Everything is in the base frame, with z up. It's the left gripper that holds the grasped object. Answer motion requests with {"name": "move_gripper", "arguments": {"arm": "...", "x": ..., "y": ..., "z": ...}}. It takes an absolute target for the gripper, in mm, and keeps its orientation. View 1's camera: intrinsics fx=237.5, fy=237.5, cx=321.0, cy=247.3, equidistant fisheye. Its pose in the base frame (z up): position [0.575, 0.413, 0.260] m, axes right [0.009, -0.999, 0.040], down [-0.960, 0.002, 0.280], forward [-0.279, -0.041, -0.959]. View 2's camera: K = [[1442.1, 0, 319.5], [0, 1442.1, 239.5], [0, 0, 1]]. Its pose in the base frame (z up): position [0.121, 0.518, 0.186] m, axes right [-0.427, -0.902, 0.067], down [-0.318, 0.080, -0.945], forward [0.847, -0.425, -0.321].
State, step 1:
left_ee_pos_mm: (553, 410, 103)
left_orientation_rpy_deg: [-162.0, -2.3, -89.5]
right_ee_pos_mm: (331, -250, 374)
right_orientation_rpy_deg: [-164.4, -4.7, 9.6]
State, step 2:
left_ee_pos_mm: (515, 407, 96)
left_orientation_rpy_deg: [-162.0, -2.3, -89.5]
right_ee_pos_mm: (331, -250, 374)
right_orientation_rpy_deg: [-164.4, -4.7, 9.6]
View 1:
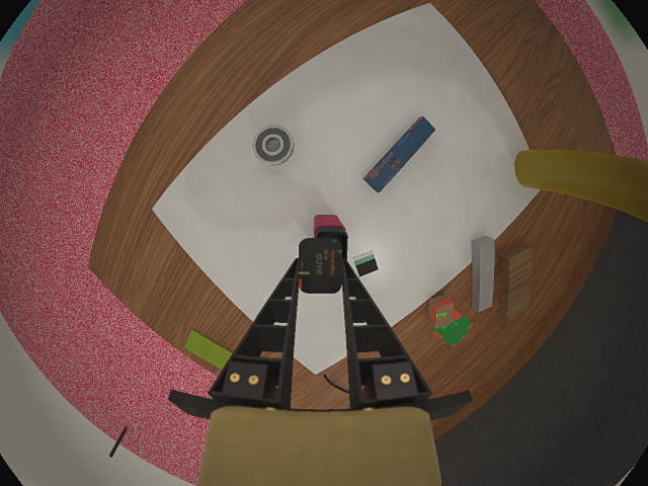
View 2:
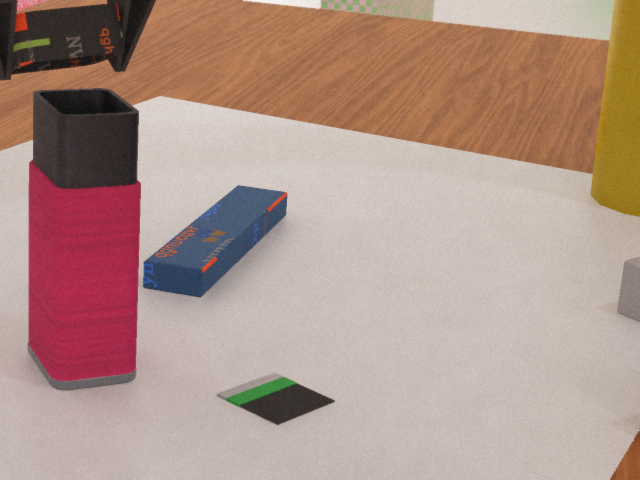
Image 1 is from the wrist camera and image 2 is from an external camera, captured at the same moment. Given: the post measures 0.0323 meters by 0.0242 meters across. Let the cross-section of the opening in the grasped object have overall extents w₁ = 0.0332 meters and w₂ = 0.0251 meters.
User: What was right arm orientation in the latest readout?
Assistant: [-164.4, -4.7, 9.6]
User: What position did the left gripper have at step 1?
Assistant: (553, 410, 103)
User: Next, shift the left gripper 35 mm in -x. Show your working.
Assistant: Now at (515, 407, 96)
Move by (-35, 0, 0)
x: 515 - 35 = 480
y: 407 + 0 = 407
z: 96 + 0 = 96
So: {"name": "move_gripper", "arguments": {"arm": "left", "x": 480, "y": 407, "z": 96}}
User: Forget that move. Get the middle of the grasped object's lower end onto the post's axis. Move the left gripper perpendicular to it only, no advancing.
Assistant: {"name": "move_gripper", "arguments": {"arm": "left", "x": 521, "y": 398, "z": 96}}
